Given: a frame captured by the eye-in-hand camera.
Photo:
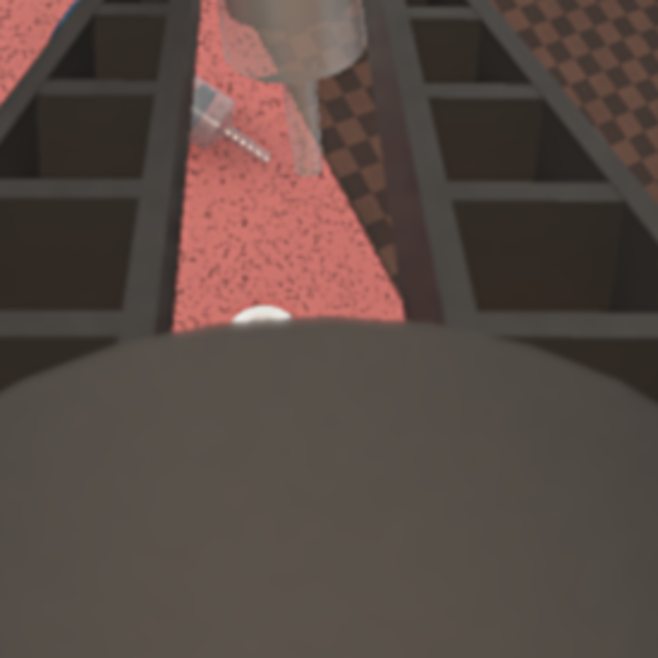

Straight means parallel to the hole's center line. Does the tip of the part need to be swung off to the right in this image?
No.

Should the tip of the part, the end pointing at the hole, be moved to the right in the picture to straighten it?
No

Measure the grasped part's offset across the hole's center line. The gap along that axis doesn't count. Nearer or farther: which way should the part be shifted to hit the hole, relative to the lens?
Nearer

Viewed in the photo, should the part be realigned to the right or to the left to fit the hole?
Left
